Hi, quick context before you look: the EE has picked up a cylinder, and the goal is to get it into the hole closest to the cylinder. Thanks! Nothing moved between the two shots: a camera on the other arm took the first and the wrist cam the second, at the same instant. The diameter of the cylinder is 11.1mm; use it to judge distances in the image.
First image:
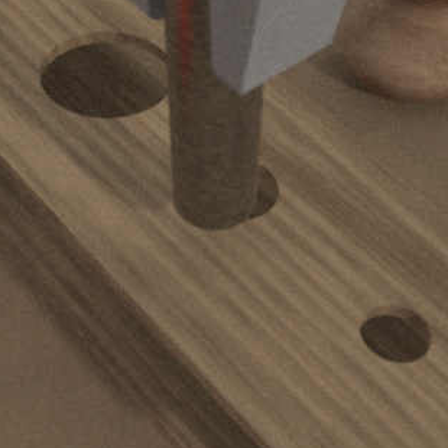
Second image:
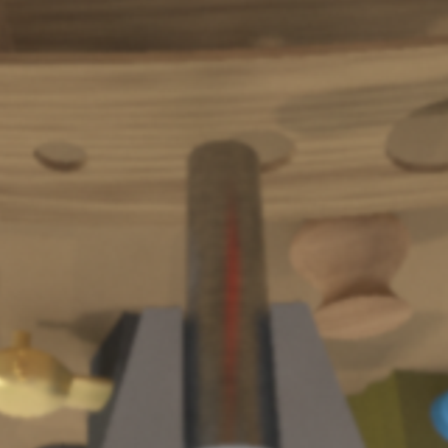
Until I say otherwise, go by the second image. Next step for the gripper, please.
Tilt the cylinder's rear end 6 degrees away from the camera, pivoting on its tip. Shift the cylinder 5 mm right and 9 mm away from the camera. Then slide it straight in.
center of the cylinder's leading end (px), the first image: (215, 197)
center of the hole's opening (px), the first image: (234, 187)
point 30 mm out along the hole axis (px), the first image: (256, 12)
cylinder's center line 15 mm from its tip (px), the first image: (215, 116)
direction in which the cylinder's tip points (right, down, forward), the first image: [0.04, 0.60, 0.80]
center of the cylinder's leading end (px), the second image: (223, 162)
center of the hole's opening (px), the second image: (256, 152)
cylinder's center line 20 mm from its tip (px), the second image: (226, 271)
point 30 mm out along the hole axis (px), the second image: (268, 315)
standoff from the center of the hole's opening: 8 mm
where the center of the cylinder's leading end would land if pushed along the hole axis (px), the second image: (221, 122)
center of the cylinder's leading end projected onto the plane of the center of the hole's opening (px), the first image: (210, 236)
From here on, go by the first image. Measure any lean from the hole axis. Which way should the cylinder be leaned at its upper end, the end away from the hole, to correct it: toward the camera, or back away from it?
Back away from it
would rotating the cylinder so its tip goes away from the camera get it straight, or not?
no
